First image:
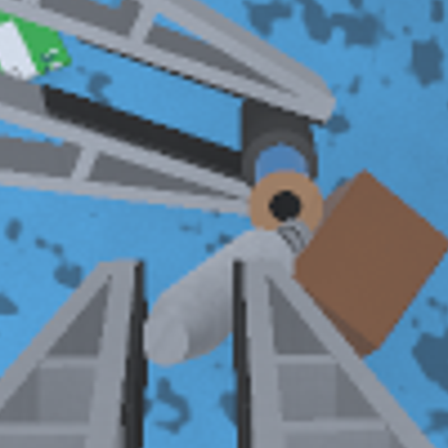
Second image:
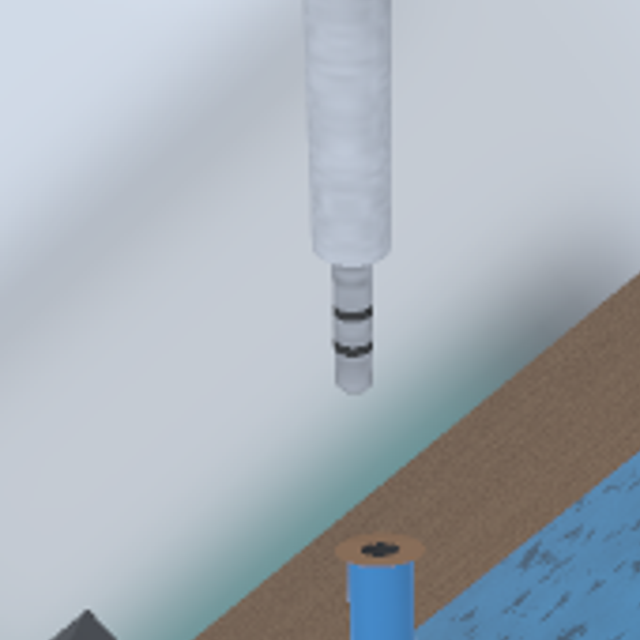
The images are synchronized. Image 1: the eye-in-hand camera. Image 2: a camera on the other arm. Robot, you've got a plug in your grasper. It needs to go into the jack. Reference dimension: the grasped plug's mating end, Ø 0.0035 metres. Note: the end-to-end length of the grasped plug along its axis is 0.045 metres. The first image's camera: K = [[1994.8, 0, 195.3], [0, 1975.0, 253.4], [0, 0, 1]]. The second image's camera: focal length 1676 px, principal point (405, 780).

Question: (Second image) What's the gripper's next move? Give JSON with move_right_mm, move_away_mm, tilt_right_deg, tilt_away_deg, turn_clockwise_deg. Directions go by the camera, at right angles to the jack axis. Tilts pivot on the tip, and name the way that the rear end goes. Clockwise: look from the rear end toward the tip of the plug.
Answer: {"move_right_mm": 2.0, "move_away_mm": 0.3, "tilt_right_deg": -1, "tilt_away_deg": 18, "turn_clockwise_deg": 0}
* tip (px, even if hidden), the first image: (296, 233)
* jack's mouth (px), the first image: (285, 206)
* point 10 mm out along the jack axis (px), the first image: (289, 233)
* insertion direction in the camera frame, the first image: [0.00, -0.32, 0.95]
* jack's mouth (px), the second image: (380, 549)
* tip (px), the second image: (354, 386)
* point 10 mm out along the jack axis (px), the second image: (377, 449)
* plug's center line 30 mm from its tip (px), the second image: (348, 58)
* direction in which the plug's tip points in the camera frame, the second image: [-0.01, 0.68, 0.73]
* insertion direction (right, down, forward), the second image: [0.02, 0.87, 0.49]
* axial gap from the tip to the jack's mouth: 16 mm
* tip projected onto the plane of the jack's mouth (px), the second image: (360, 551)
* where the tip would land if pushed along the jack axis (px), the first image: (289, 190)
